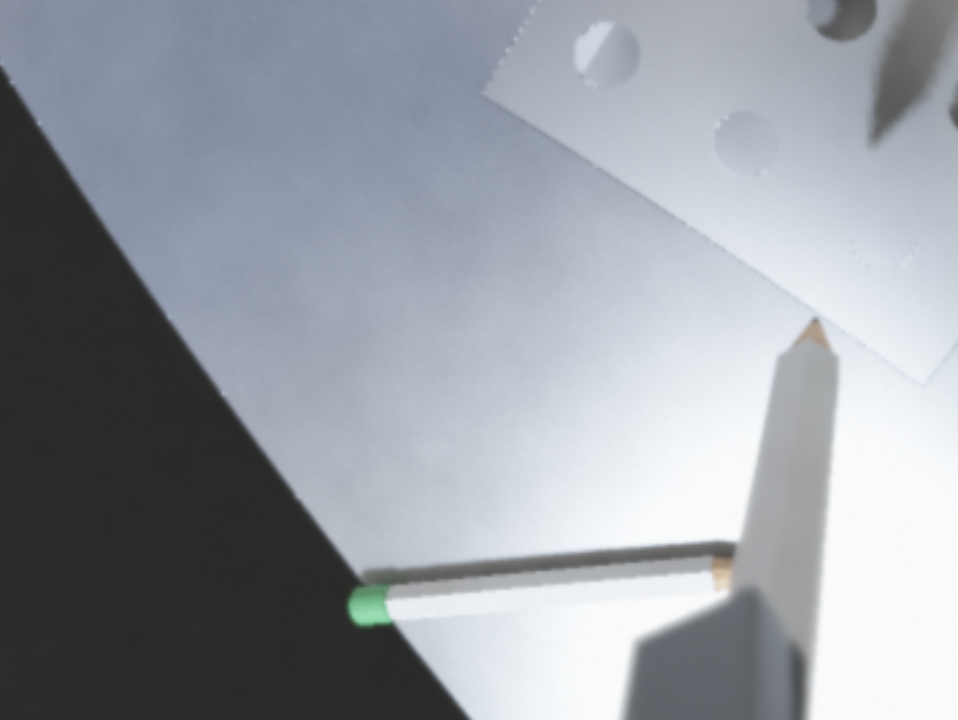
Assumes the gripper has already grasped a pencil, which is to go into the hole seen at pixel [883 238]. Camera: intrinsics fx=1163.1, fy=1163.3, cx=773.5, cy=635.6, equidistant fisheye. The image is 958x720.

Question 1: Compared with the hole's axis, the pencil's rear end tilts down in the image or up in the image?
Down
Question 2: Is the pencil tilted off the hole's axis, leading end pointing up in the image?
Yes
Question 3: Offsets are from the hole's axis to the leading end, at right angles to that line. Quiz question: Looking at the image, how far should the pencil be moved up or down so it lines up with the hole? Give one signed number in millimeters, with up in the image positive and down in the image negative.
+7 mm
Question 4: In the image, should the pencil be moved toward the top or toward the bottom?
Top
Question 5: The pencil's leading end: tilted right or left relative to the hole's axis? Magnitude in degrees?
Left, 1°
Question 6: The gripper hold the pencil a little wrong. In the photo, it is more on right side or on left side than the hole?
Left side
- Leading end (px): (816, 319)
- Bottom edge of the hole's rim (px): (882, 271)
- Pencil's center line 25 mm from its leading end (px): (805, 390)
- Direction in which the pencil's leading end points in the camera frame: [0.08, -0.58, 0.81]
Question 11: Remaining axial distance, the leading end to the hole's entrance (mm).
Hard to tell from nearly end-on: about 30 to 50 mm. A side view would settle it.
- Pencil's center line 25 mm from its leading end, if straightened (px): (802, 364)
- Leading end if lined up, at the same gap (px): (881, 274)
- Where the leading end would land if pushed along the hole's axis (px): (828, 276)
